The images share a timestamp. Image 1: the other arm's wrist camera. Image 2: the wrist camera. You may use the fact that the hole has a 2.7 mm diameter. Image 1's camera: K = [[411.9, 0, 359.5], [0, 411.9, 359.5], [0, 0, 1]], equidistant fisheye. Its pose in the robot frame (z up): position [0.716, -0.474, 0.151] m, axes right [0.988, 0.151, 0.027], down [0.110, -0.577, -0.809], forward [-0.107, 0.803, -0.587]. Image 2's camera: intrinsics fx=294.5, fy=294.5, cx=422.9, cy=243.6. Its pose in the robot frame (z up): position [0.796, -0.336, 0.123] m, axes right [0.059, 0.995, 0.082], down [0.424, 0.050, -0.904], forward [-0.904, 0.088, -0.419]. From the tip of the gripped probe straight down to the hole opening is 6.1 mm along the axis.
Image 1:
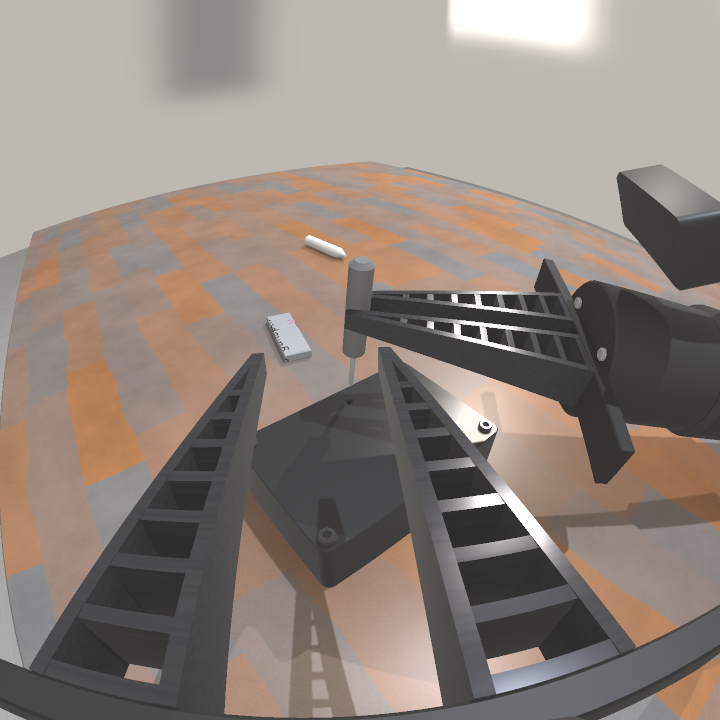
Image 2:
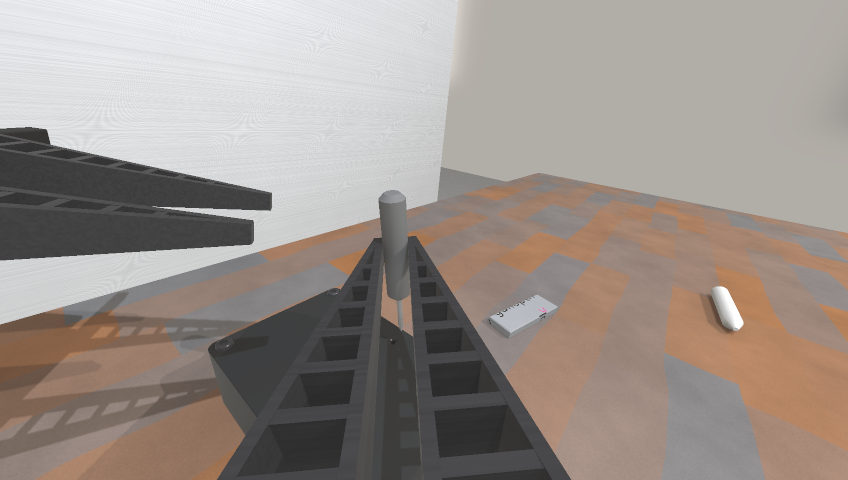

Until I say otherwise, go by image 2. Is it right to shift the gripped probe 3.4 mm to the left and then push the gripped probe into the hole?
No. Swing the gripped probe's rear end 6 degrees to the right and 4 degrees away from the viewer, pivoting on its lower end. Then make that move, and slide it straight in.
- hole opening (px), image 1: [349, 401]
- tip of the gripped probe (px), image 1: [350, 386]
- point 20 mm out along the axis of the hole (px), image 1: [349, 366]
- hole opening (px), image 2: [393, 341]
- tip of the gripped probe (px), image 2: [401, 331]
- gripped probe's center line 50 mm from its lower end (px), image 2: [394, 231]
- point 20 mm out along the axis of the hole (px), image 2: [394, 305]
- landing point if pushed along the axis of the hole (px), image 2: [400, 341]
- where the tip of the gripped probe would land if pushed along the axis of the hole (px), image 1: [350, 396]
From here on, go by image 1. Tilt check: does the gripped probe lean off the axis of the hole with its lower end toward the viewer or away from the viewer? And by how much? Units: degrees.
away, 6 degrees
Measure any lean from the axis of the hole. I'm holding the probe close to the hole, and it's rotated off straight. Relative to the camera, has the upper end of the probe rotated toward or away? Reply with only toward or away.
toward
